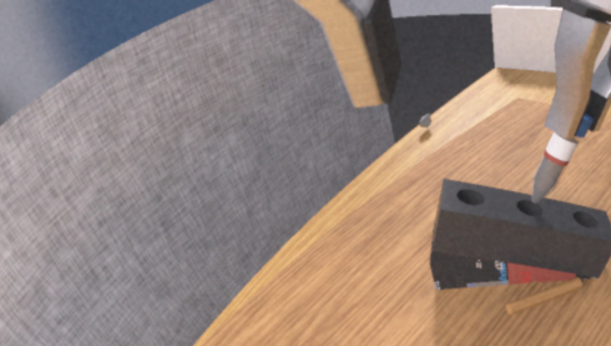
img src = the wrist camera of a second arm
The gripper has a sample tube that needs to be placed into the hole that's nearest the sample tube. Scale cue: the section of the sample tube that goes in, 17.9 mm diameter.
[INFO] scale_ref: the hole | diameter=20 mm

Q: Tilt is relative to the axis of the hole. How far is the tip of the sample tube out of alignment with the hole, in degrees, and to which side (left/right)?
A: 5 degrees, left

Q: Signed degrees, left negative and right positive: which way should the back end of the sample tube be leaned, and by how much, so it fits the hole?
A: -5°

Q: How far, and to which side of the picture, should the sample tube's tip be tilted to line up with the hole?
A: 5° to the right

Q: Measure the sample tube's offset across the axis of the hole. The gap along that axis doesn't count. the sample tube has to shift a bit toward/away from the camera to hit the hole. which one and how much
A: toward, 3.0 mm

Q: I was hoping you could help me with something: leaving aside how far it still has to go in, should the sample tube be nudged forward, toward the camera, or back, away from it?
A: forward

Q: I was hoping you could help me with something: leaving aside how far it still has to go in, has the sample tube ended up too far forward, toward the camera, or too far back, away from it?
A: back

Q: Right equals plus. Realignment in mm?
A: -1.6 mm

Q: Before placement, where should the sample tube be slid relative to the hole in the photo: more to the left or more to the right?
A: It should be slid more to the left.

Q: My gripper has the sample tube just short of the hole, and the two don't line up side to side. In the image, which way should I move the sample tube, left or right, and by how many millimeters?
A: Left, 1.6 mm

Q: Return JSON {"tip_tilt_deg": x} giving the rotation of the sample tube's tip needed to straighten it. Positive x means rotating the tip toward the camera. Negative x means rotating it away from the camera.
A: {"tip_tilt_deg": -8}

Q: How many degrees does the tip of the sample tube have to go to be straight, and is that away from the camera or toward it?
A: 8°, away from the camera

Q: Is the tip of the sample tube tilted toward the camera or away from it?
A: toward
